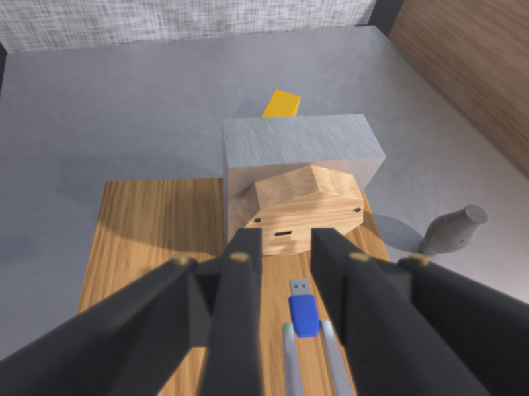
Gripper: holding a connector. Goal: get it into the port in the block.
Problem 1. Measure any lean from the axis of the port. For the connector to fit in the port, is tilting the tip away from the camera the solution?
No
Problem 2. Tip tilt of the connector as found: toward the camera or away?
As found, the tip is tilted 9° away from the camera.
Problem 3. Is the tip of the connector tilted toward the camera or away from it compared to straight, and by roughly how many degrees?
Away from the camera, 9°
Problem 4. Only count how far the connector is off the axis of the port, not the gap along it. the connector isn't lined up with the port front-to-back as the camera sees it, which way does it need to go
back, away from the camera
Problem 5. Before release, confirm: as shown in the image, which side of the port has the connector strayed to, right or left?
Right
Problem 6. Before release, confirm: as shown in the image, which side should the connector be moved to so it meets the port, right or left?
Left
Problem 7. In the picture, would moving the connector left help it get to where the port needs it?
Yes
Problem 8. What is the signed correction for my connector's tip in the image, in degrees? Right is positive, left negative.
-4°
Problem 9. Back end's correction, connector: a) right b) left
a
